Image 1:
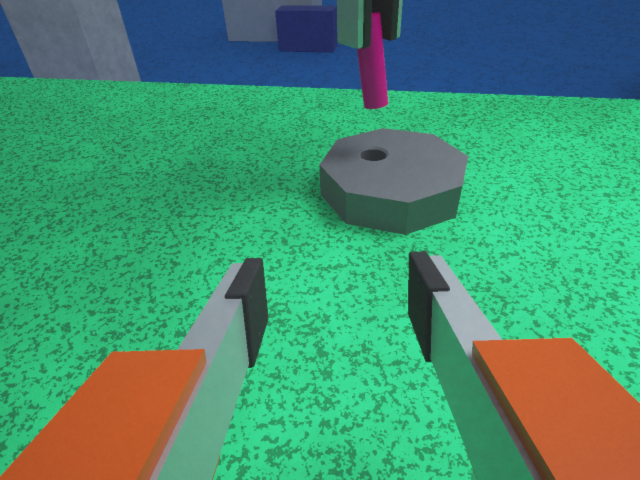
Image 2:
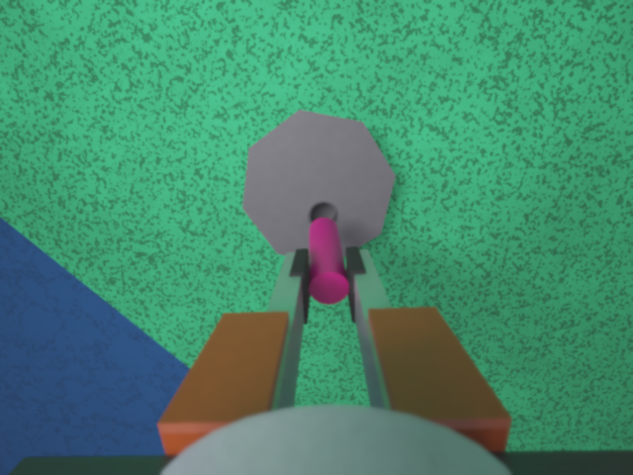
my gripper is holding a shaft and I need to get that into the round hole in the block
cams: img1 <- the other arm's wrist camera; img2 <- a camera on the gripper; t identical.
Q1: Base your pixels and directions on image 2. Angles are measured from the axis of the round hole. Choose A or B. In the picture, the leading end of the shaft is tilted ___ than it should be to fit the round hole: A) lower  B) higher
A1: B
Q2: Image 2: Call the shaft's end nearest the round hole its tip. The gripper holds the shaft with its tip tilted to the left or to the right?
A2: The tip is tilted to the left.
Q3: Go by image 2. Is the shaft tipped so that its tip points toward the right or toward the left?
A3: Its tip points toward the left.
